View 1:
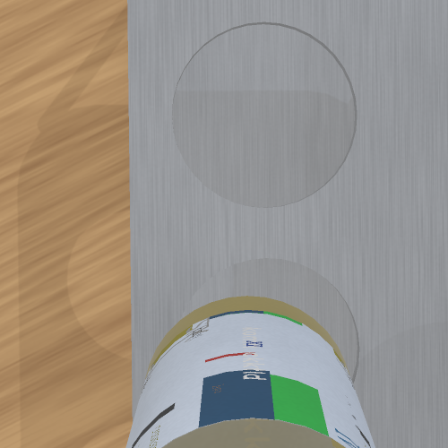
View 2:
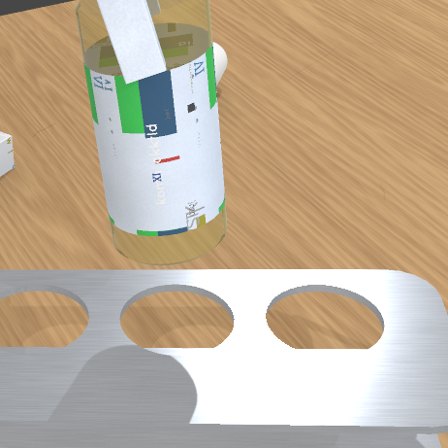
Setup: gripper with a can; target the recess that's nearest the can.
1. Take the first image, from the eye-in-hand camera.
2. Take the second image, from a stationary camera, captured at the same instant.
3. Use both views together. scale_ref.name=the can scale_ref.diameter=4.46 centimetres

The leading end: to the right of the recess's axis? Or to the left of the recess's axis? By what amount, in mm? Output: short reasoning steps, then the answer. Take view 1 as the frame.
Leading end at [247, 394], recess at [267, 350]
Gap along the axis ≈ 35.6 mm
Pushed straight in, it lands at [240, 365]
Its miss has a component of 26.9 px left
Scale that way ≈ 3.98 px/mm
Offset = 26.9 / 3.98 = 6.8 mm
Final answer: Left, 6.8 mm

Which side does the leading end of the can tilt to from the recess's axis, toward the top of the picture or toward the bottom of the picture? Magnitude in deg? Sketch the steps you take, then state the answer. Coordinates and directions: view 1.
Leading end at [247, 394]
20 mm back along its center line: [248, 427]
If it were straight, that would be at [252, 414]
The difference has a component of 13.2 px toward the bottom of the picture
At about 5.05 px/mm, that's 13.2 / 5.05 = 2.6 mm
Its tail end leans asin(2.6 / 20) = 7° that way, so its leading end points toward the top of the picture
Final answer: Up, 7 degrees

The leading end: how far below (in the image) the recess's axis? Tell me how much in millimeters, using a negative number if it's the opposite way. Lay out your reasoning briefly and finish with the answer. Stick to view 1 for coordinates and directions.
Leading end at [247, 394], recess at [267, 350]
Gap along the axis ≈ 35.6 mm
Pushed straight in, it lands at [240, 365]
Its miss has a component of 14.9 px toward the bottom of the picture
Scale that way ≈ 3.98 px/mm
Offset = 14.9 / 3.98 = 3.7 mm
Final answer: +3.7

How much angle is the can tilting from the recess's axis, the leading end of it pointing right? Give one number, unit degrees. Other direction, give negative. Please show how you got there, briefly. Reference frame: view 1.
Leading end at [247, 394]
20 mm back along its center line: [248, 427]
If it were straight, that would be at [252, 414]
The difference has a component of 3.8 px left
At about 5.05 px/mm, that's 3.8 / 5.05 = 0.8 mm
Its tail end leans asin(0.8 / 20) = 2° that way, so its leading end points right
Final answer: +2

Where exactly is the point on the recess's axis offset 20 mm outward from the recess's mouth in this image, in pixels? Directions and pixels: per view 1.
[273, 364]

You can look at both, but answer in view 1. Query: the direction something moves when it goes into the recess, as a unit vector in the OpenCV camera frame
[-0.05, 0.00, 1.00]

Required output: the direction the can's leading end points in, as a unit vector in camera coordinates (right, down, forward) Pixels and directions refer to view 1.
[-0.01, -0.14, 0.99]

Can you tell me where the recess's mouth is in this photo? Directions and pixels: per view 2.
[176, 318]

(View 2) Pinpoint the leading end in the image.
[169, 236]

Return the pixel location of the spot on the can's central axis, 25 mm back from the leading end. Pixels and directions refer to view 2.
[162, 179]

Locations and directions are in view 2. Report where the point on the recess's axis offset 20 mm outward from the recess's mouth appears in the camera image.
[178, 278]

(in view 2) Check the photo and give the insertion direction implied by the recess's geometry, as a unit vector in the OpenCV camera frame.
[0.05, 0.75, 0.66]

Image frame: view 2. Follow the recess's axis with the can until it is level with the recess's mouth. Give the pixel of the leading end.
[167, 308]
